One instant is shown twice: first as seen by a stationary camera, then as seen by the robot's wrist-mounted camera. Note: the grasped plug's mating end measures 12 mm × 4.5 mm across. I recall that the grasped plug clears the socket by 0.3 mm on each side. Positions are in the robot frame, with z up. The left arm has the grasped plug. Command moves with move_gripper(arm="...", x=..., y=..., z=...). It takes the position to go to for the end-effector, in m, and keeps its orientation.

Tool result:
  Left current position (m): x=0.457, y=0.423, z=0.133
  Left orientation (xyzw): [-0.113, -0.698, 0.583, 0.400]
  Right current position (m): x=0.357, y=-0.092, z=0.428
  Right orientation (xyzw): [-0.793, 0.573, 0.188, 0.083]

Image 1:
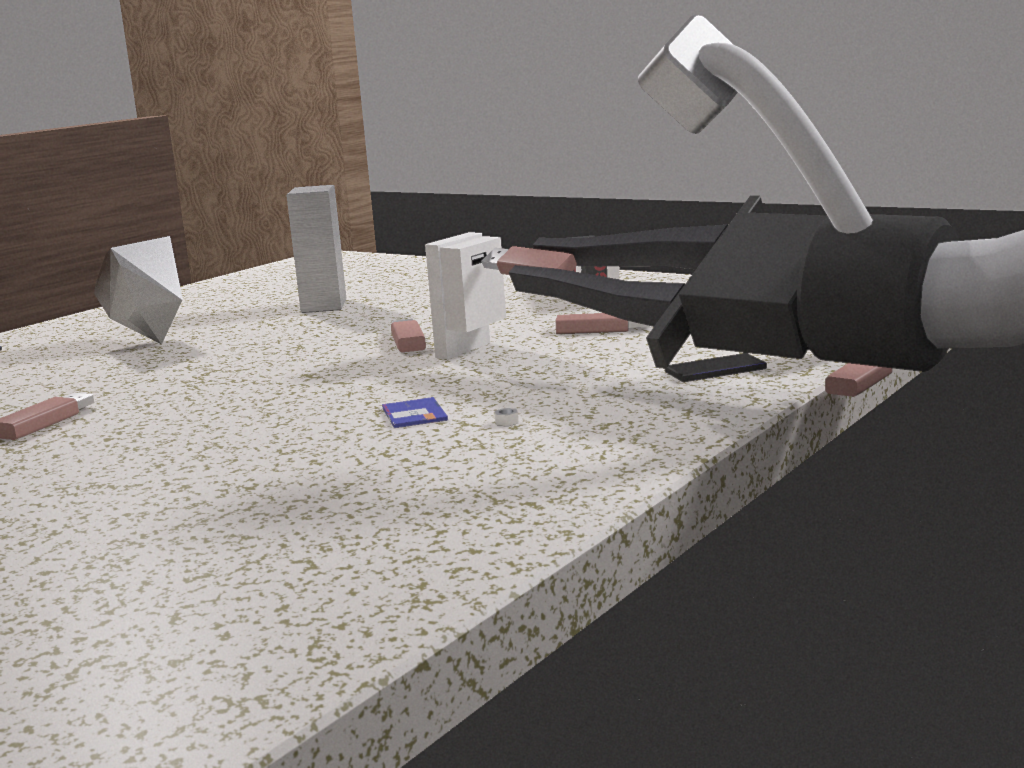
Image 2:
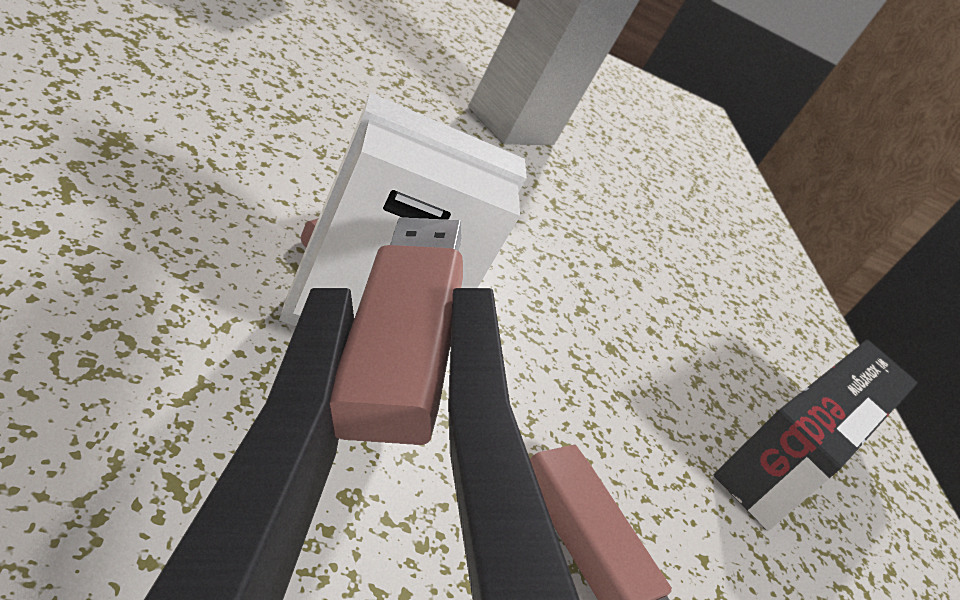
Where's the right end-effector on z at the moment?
0.428 m
